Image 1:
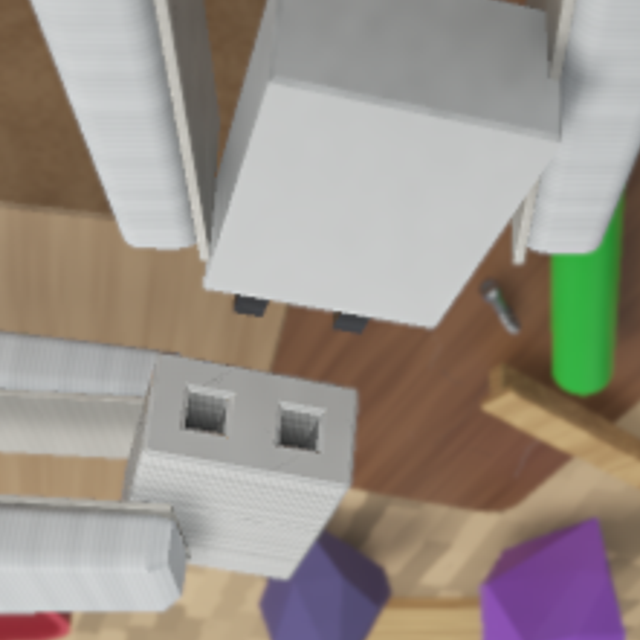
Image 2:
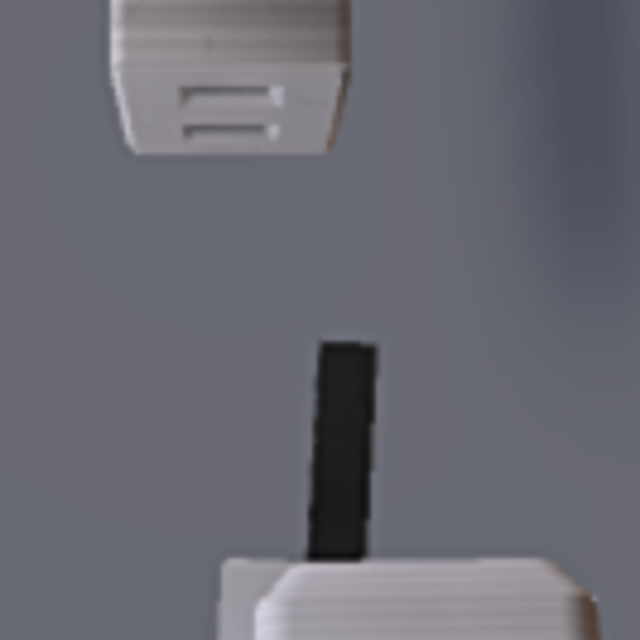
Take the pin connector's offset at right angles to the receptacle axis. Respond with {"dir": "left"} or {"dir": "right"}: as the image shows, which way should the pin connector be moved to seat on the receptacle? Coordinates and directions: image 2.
{"dir": "left"}
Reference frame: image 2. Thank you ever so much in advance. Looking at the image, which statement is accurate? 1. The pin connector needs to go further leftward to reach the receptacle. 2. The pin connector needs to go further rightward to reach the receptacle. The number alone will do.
1
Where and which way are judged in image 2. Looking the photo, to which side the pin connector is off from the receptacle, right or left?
Right
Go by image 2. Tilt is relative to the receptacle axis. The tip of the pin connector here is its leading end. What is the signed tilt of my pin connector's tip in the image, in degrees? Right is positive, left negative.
3.6°
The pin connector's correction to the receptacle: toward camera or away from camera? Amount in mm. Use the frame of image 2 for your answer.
Toward camera, 1.2 mm.
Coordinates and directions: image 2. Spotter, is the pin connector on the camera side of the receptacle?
No
